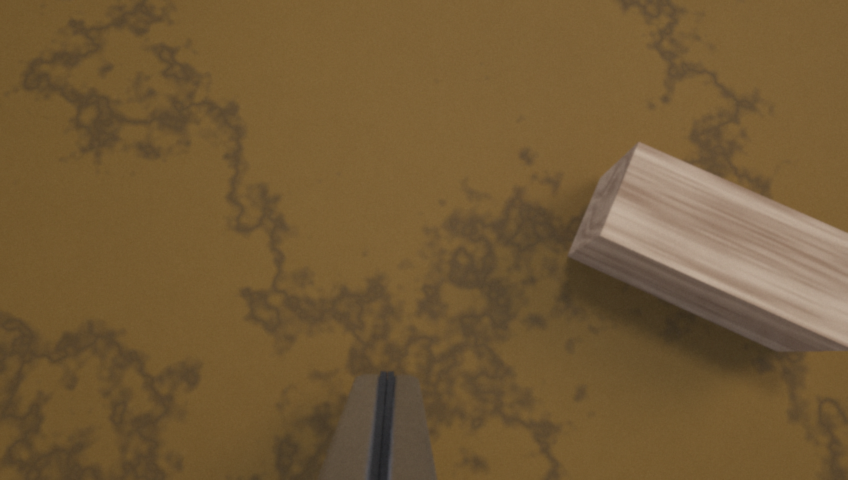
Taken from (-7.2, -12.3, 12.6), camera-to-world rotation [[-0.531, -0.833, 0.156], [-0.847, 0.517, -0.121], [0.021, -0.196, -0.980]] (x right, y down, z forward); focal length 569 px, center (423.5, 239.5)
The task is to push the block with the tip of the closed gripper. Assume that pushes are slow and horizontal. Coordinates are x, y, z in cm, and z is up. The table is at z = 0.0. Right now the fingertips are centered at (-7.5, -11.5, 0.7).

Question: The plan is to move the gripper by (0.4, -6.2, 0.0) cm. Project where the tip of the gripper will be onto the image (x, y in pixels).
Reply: (622, 215)

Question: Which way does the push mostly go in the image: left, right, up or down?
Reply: right

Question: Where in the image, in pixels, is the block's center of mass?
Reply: (712, 253)

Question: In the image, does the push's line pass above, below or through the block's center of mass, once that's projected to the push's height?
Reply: Above it

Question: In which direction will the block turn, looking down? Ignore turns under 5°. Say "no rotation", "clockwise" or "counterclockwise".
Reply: clockwise

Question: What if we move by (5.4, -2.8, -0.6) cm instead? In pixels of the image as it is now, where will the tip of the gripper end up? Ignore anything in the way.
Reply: (371, 119)

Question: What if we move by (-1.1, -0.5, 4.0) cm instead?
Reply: (451, 455)

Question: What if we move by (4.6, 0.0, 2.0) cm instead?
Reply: (251, 176)

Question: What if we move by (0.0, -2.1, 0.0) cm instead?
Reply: (472, 334)
